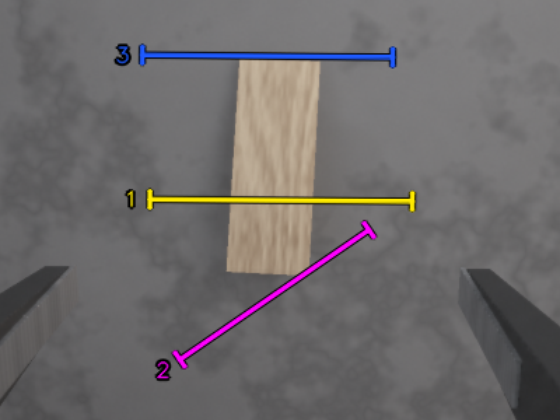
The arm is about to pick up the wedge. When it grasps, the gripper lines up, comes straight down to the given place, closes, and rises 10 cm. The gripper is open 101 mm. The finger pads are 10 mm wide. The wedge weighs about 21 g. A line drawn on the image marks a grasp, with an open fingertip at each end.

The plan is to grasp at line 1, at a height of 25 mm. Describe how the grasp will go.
The fingers miss it, and close on air.
